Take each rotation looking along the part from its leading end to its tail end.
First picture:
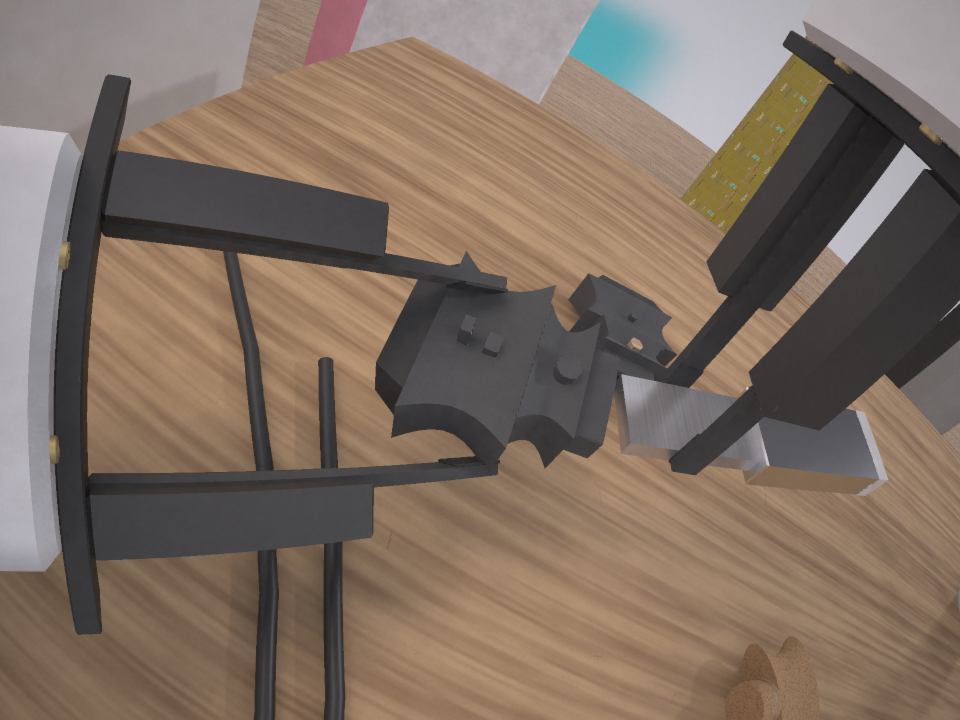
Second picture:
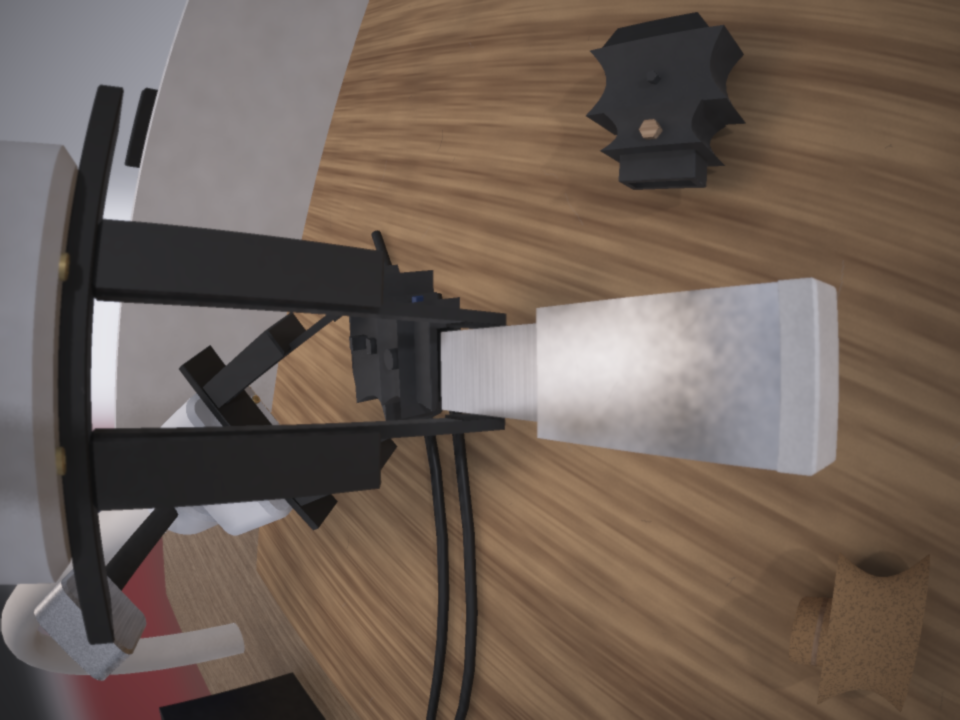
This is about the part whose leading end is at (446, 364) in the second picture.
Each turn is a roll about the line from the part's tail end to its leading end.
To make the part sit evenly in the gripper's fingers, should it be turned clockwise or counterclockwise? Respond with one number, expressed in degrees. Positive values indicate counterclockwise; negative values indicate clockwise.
30
